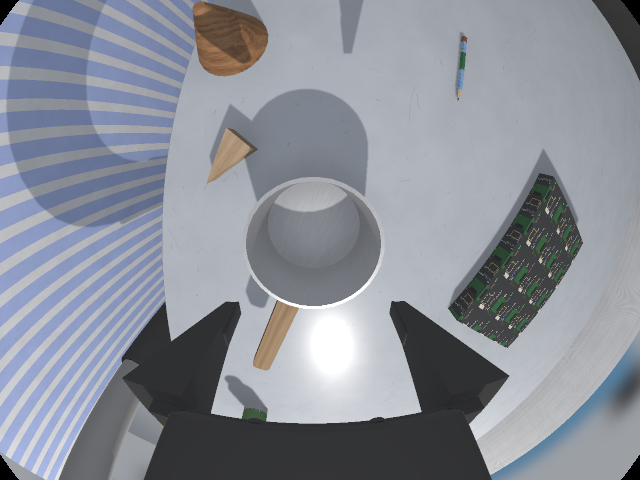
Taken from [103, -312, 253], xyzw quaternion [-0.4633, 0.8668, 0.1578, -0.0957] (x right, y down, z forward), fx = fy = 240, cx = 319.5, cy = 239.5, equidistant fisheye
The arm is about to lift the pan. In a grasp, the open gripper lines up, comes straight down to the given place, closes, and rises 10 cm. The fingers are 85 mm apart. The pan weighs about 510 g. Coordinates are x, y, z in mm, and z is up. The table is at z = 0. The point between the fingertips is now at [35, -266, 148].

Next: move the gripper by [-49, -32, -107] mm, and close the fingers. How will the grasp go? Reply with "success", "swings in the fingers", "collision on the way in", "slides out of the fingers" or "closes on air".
swings in the fingers

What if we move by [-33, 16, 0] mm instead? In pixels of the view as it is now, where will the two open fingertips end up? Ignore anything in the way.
[258, 351] and [388, 349]

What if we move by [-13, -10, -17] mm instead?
[272, 299] and [404, 296]
